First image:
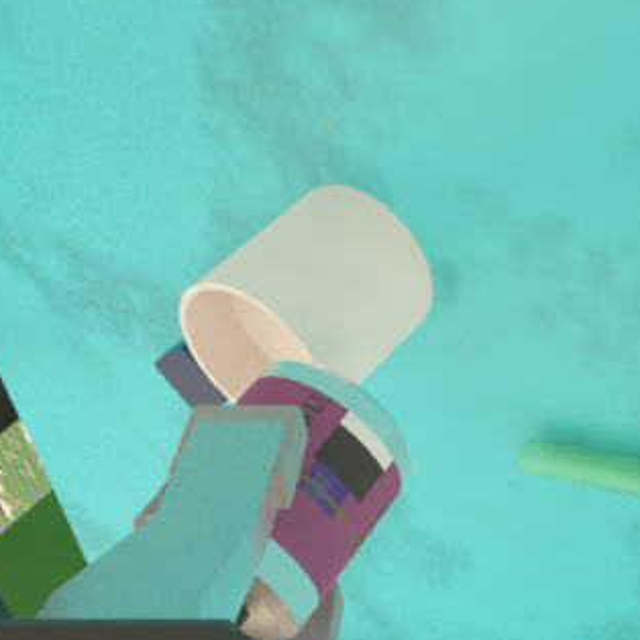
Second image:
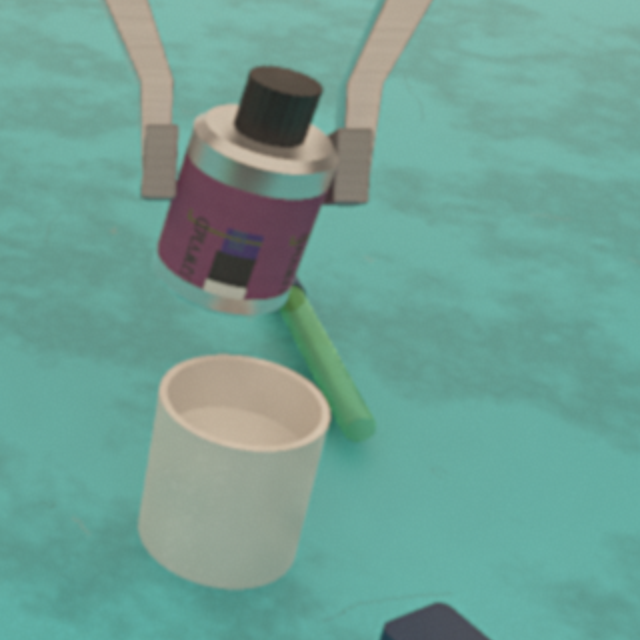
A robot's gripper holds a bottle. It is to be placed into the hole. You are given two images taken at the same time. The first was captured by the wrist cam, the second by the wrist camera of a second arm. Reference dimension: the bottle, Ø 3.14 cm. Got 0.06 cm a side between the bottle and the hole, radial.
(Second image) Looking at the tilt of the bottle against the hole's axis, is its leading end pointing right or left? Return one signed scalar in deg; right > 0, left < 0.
-7
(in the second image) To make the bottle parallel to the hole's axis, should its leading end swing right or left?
Right
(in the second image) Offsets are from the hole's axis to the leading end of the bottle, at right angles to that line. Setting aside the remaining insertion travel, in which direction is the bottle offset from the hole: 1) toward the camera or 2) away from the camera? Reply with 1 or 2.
2
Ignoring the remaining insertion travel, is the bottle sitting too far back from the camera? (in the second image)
Yes.
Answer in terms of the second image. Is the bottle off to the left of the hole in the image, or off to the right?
It's off to the left.
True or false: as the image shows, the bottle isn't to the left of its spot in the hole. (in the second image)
False
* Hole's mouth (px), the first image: (252, 361)
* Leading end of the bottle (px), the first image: (343, 419)
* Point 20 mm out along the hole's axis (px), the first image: (184, 422)
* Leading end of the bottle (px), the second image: (217, 284)
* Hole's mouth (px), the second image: (243, 400)
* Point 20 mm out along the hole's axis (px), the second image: (259, 322)
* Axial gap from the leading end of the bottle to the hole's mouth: 10.6 mm
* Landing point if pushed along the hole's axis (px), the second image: (210, 323)
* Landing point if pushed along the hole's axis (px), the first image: (377, 384)
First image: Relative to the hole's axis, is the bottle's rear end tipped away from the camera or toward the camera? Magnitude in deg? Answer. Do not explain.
5° away
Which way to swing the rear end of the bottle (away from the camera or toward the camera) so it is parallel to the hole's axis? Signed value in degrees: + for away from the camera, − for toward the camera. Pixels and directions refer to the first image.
-5
